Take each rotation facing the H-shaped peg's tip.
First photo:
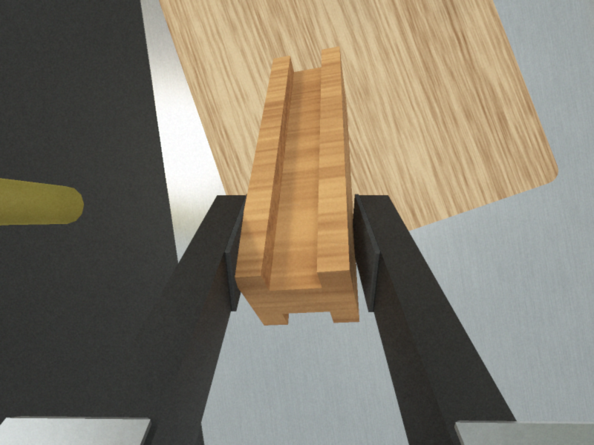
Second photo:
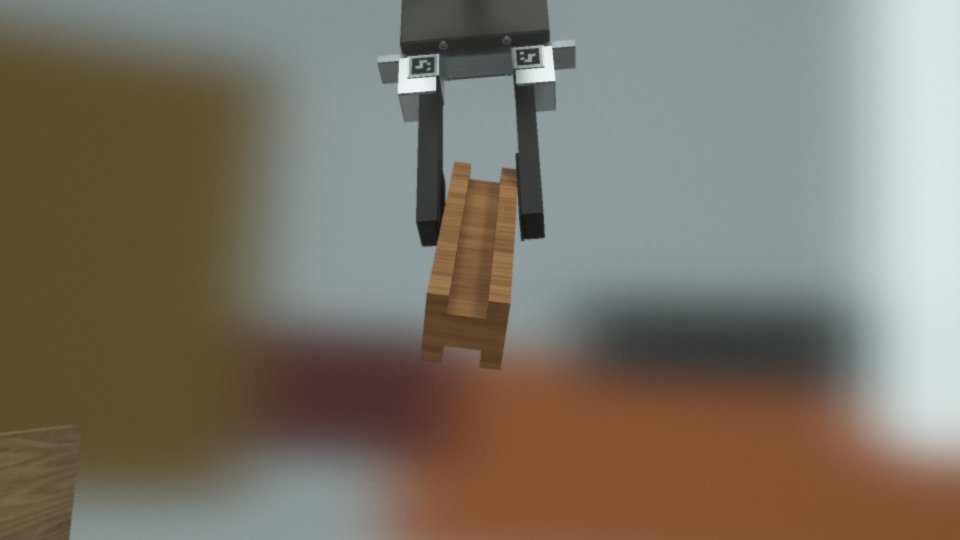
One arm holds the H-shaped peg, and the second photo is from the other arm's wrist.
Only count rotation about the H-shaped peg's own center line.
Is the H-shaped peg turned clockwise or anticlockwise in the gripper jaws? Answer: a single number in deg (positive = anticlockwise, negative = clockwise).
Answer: -12
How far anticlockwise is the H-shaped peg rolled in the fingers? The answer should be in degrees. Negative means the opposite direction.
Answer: -12
